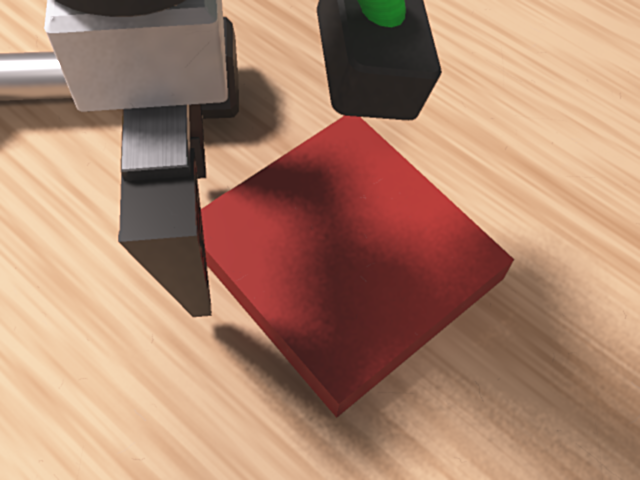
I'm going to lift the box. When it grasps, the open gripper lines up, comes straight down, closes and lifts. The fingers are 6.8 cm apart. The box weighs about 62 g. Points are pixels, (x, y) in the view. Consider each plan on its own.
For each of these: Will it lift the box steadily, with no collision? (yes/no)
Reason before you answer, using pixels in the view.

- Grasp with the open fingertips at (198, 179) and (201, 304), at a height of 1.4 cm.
Way in: clear.
The fingers overlap it by 0.6 cm from their tips.
They meet a corner or a slope.
That's too steep for friction to hold.
Answer: no

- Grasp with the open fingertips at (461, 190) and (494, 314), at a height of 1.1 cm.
Way in: clear.
The fingers overlap it by 1.0 cm from their tips.
They meet a corner or a slope.
That's too steep for friction to hold.
Answer: no
